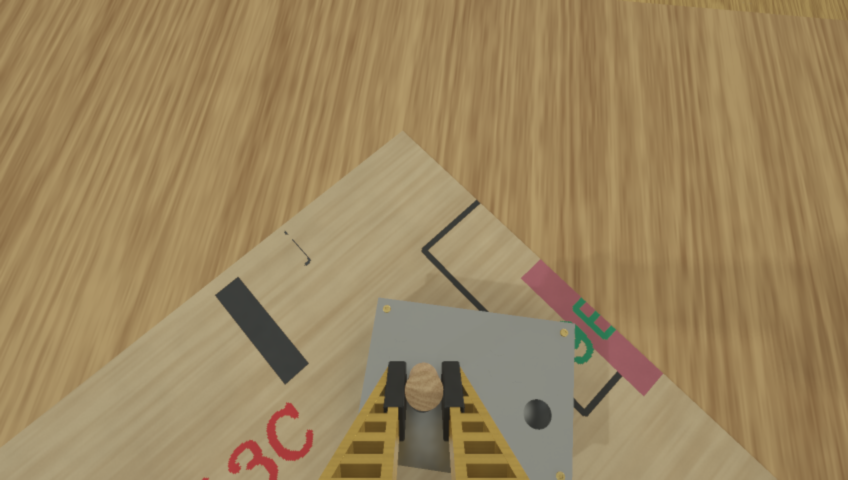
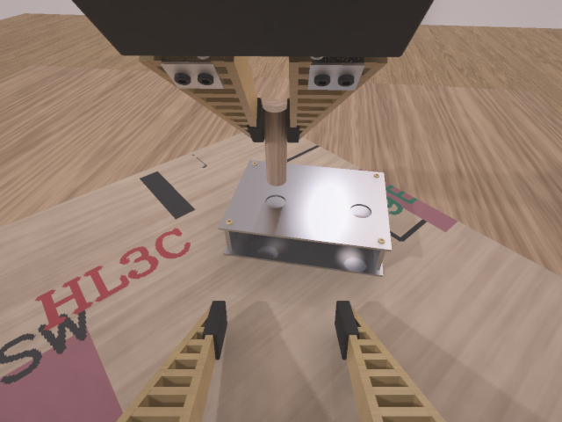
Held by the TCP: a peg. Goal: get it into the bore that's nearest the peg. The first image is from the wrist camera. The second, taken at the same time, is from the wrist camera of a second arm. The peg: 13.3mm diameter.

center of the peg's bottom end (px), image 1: x=423, y=377
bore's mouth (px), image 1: x=422, y=397
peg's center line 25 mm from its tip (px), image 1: x=423, y=382
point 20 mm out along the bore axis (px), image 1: x=422, y=398
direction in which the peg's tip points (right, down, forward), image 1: [-0.01, 0.22, 0.97]
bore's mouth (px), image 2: x=275, y=201
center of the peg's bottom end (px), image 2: x=276, y=179
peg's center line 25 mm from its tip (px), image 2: x=276, y=148
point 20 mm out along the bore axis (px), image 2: x=275, y=176
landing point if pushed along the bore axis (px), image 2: x=276, y=192
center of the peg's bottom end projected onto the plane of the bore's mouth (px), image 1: x=423, y=378
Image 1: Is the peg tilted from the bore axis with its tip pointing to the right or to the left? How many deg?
0 deg
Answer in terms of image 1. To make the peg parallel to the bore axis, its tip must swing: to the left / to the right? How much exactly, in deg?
0 deg
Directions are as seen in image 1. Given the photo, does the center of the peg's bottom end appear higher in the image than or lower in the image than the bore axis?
higher
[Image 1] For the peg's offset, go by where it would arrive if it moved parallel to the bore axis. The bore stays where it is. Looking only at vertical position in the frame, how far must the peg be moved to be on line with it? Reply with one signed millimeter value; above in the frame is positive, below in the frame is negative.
-9 mm
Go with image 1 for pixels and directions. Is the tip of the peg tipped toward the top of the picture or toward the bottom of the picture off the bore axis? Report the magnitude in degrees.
7 deg up
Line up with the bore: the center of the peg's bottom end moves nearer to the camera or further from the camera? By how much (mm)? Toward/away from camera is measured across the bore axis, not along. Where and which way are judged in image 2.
9 mm nearer
